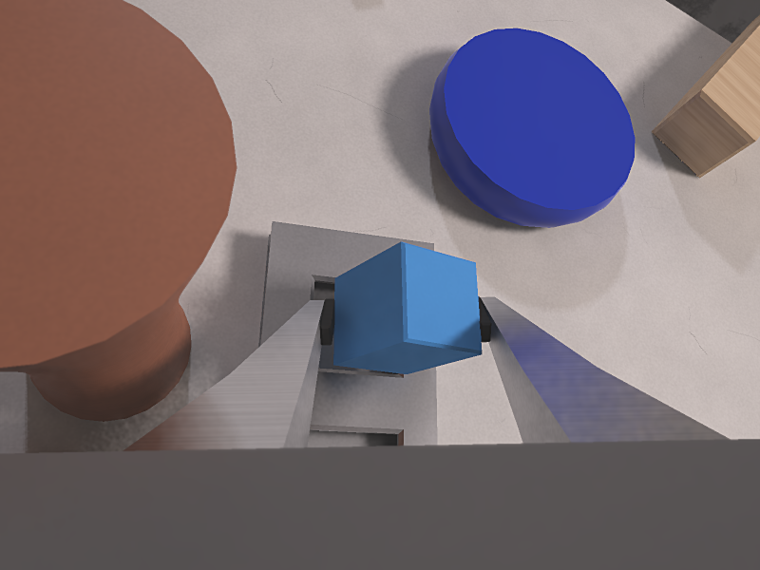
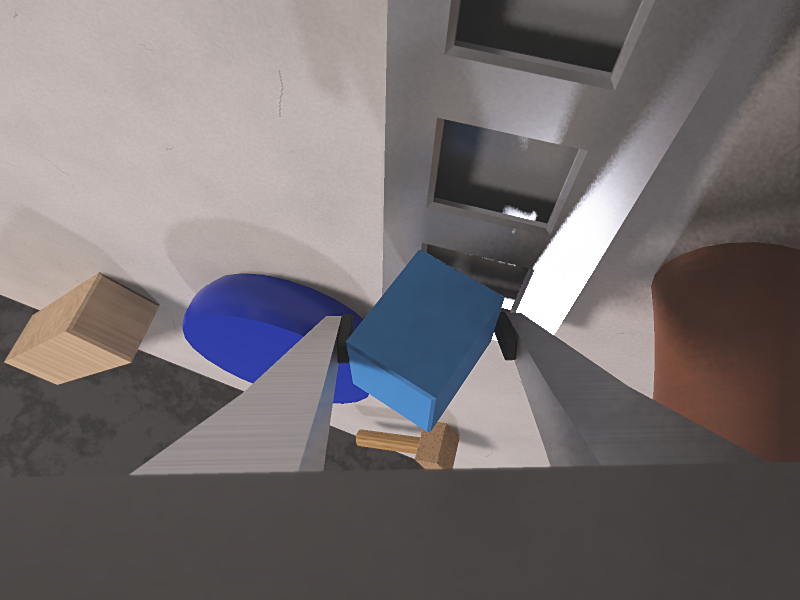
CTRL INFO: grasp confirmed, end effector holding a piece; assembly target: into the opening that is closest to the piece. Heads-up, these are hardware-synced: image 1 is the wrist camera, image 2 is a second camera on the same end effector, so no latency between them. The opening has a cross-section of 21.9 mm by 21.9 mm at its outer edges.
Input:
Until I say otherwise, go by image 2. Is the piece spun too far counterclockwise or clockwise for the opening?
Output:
Counterclockwise

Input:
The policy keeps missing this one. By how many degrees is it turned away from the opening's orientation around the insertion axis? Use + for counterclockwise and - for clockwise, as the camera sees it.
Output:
2°

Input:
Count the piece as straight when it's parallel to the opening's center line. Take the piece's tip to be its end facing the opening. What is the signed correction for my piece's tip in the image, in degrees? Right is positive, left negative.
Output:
-19°

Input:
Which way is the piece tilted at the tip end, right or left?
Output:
Right

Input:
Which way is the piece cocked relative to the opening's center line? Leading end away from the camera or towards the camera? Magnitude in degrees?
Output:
0°

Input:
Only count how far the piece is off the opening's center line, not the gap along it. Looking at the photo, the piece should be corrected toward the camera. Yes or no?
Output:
No
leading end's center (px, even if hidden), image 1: x=370, y=327
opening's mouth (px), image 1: x=357, y=325
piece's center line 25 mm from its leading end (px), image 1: x=438, y=300
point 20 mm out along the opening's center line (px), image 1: x=379, y=300
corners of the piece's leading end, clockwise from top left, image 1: x=335, y=281, x=401, y=296, x=403, y=372, x=334, y=363
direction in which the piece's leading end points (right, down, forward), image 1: [-0.58, 0.28, 0.77]
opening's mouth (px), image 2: x=470, y=284
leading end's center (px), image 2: x=458, y=295
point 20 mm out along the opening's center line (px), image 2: x=451, y=364
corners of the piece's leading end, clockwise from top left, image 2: x=422, y=250, x=503, y=295, x=490, y=337, x=419, y=295
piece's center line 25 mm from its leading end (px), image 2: x=393, y=384
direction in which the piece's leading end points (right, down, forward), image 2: [0.56, -0.72, 0.40]
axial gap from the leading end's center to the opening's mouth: 4.5 mm
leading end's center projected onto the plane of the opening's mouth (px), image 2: x=462, y=278
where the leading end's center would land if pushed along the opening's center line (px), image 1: x=365, y=332

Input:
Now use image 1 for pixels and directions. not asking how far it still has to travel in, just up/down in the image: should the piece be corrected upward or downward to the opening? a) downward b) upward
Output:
b

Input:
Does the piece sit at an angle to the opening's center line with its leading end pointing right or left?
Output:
left

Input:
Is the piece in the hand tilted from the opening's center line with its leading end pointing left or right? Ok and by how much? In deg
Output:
left, 19°
